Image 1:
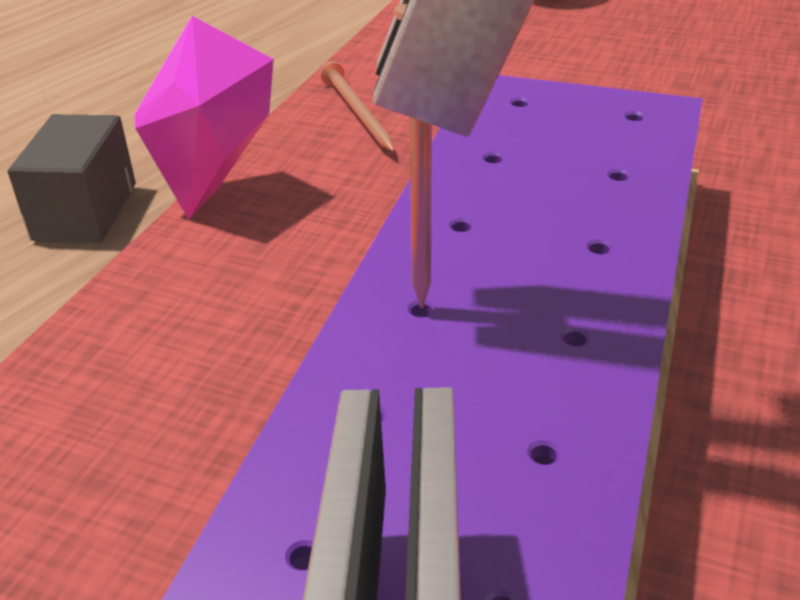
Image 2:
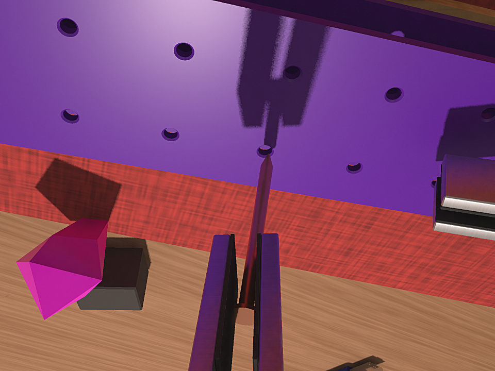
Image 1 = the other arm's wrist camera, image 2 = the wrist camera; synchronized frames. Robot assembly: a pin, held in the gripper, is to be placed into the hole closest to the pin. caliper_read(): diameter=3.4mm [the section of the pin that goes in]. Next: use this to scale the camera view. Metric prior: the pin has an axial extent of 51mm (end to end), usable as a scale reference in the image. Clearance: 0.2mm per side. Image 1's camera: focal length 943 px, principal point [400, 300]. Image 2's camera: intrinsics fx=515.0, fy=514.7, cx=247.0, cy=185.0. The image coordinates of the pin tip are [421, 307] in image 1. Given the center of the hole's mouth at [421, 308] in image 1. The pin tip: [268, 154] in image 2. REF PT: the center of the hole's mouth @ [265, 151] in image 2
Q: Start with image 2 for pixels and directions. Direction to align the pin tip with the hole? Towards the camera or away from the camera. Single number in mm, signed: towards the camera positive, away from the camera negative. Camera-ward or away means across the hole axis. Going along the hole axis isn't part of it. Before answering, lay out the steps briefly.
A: Image 2: leading end at [268, 154], hole at [265, 151]
Image 1: leading end at [421, 307], hole at [421, 308]
Let g be the gap along the axis, d the offset away from image 2's camera, and s the offset to the right in image 2
s ≈ 1.0 mm
In image 2 it looks 0.7 mm out along the axis: 0.68 g + 0.73 d = 0.7
In image 1 it looks 0.0 mm across the axis (right is positive): -1.0 d - 0.03 s = 0.0
Solving: g = 1.1 mm, d = 0.0 mm
Final answer: 0.0
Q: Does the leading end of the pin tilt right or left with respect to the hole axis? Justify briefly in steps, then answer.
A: Leading end at [268, 154]
50 mm back along its center line: [244, 314]
If it were straight, that would be at [272, 316]
The difference has a component of 27.2 px left
At about 4.71 px/mm, that's 27.2 / 4.71 = 5.8 mm
Its tail end leans asin(5.8 / 50) = 7° that way, so its leading end points right
Final answer: right
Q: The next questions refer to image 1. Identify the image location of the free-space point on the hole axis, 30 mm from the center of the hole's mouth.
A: [419, 156]
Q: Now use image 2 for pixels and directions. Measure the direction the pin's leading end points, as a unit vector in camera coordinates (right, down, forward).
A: [0.13, -0.72, 0.68]
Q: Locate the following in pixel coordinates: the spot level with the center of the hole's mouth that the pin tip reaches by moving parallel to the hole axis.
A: [268, 151]
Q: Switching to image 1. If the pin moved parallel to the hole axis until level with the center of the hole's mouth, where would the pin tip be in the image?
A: [421, 312]
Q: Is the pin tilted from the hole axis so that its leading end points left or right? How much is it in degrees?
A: 1° left
